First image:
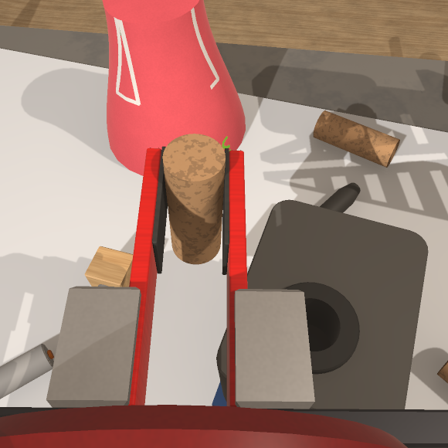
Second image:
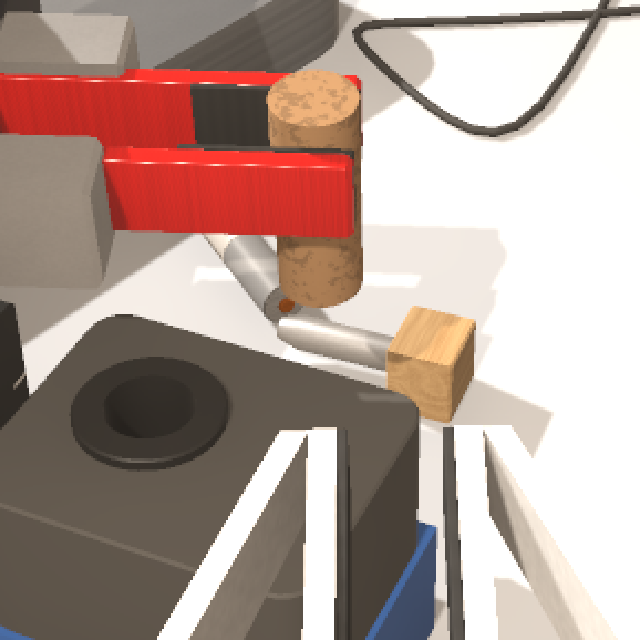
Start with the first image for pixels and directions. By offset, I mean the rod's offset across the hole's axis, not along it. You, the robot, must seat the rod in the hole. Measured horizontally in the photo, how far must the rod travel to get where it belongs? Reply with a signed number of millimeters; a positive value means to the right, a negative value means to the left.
+32.5 mm
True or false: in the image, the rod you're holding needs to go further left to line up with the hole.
False
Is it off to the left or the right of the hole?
left
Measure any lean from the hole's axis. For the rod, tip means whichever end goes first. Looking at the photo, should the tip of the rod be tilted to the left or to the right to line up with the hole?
To the right.
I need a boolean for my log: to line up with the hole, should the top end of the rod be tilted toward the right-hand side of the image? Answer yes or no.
no
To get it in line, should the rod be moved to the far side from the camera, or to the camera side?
To the camera side, 24.8 mm.
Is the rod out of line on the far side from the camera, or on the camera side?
On the far side from the camera, 24.8 mm.
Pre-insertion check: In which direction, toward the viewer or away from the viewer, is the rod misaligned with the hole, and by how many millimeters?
Away from the viewer, 24.8 mm
